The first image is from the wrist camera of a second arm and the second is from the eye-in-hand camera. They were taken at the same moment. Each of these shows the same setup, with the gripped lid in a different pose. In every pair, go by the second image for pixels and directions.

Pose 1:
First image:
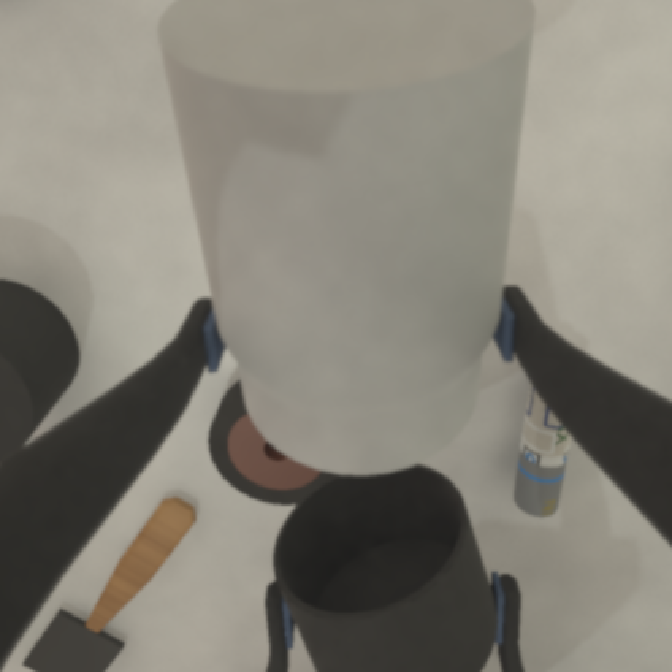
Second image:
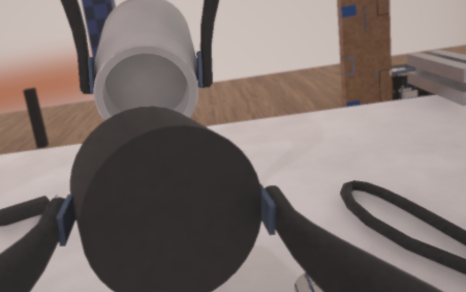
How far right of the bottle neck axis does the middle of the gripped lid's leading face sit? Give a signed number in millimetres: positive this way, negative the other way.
0
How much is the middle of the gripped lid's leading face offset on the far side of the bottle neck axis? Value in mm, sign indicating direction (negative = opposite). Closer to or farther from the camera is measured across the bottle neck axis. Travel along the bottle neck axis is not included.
3
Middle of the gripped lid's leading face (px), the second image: (147, 182)
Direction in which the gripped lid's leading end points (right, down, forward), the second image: [-0.26, -0.23, 0.94]
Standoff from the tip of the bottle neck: 60 mm

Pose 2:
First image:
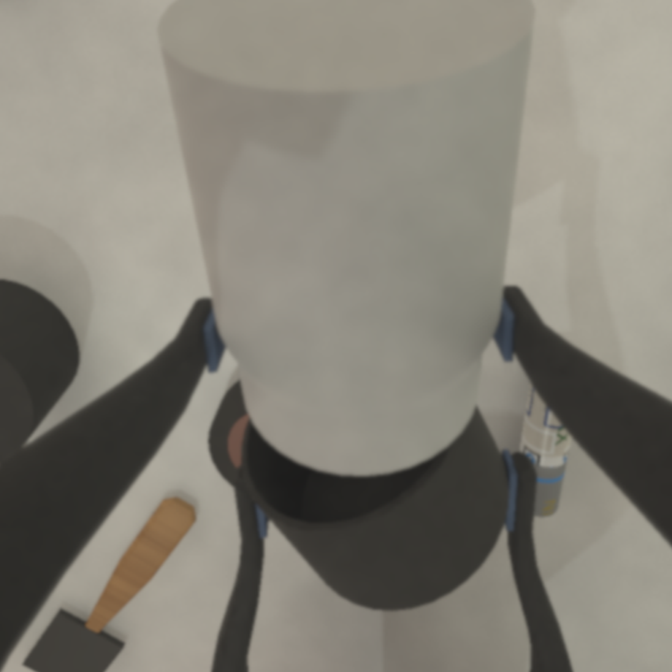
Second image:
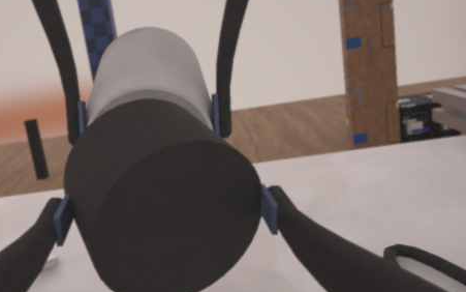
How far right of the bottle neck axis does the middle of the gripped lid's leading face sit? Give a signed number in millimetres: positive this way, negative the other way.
-3
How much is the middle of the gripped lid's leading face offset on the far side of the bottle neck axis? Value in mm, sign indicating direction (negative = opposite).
2
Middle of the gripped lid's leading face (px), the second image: (140, 172)
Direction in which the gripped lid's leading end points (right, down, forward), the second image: [-0.37, -0.40, 0.84]
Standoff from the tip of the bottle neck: 13 mm

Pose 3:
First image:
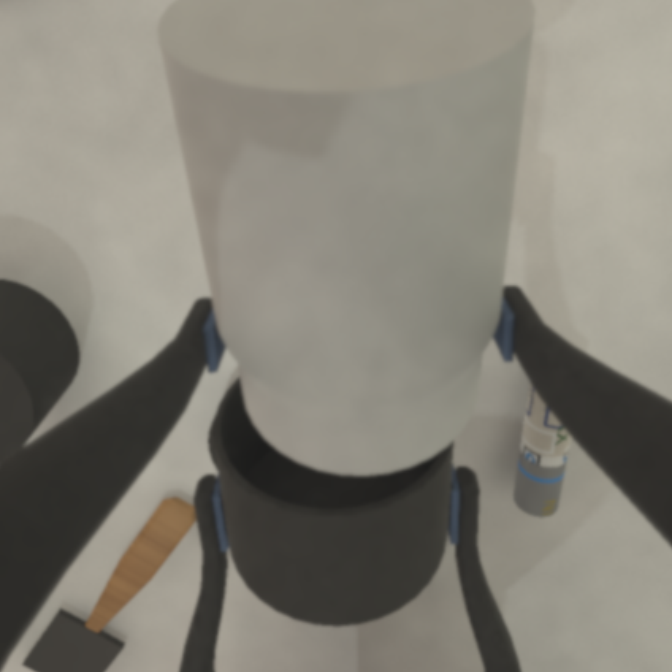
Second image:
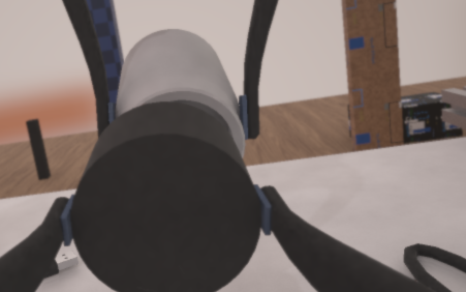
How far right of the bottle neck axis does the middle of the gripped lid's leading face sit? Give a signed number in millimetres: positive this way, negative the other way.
-6
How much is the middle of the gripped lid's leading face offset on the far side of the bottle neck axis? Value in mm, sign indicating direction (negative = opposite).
2
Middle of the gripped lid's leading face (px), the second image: (165, 176)
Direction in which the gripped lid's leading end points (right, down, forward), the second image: [0.01, -0.33, 0.94]
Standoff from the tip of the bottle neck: 14 mm

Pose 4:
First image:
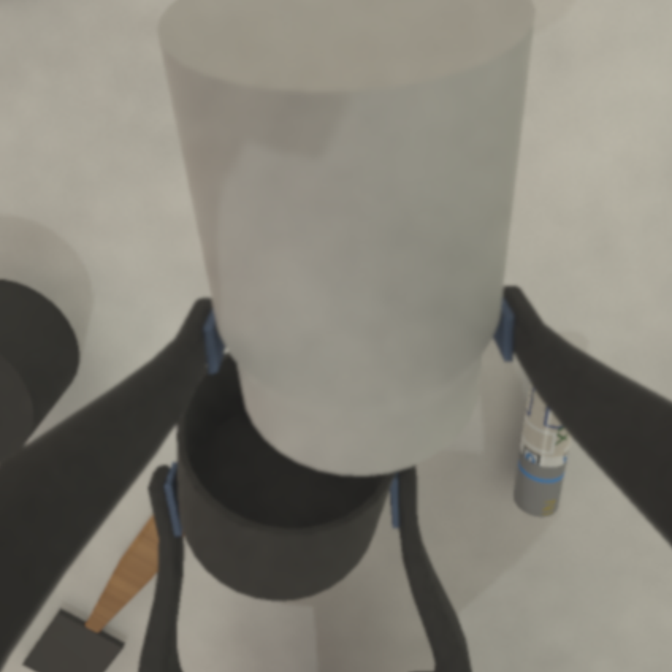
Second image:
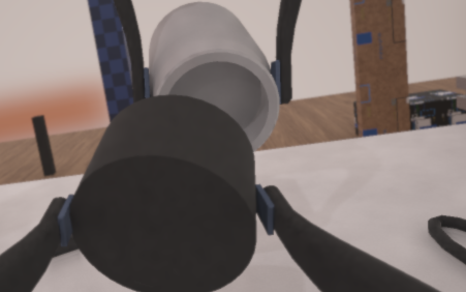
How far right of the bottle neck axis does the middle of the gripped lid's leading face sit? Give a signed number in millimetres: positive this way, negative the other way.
-16
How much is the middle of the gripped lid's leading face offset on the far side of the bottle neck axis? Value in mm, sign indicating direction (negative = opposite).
5
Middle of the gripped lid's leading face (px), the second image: (175, 164)
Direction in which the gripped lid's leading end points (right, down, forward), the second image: [0.16, -0.54, 0.83]
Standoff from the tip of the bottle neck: 23 mm

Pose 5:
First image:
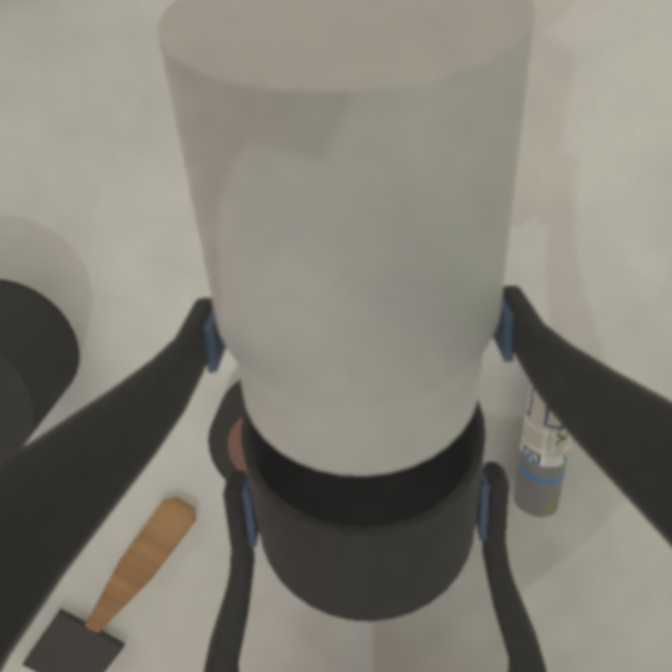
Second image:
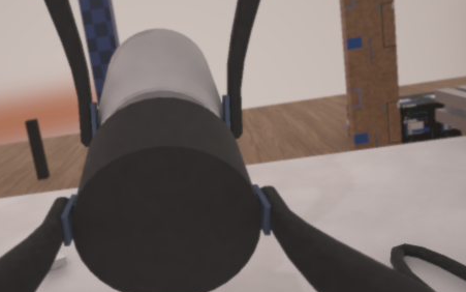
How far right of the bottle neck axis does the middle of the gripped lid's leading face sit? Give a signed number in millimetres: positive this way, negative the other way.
0
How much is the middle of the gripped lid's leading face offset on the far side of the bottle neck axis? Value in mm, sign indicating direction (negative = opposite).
0
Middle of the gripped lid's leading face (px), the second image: (163, 169)
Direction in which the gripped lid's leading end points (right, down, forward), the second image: [-0.02, -0.46, 0.89]
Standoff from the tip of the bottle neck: 13 mm
